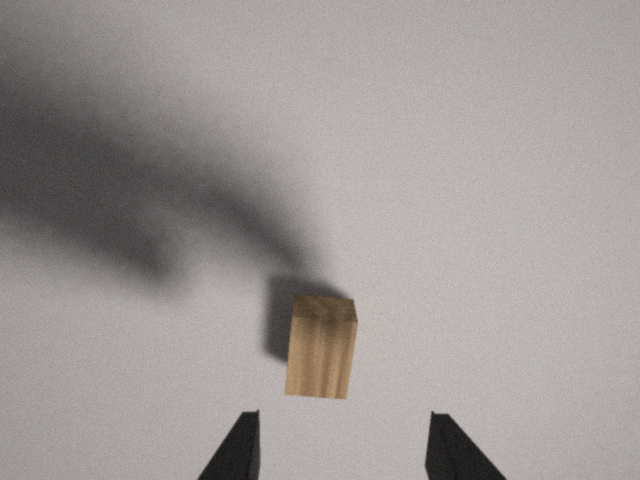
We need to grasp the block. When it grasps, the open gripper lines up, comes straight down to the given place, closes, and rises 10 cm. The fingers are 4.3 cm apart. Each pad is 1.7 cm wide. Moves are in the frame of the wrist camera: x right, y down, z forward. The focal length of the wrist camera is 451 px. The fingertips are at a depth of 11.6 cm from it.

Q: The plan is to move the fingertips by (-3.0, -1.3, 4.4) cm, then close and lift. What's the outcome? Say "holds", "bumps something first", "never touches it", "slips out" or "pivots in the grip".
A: bumps something first
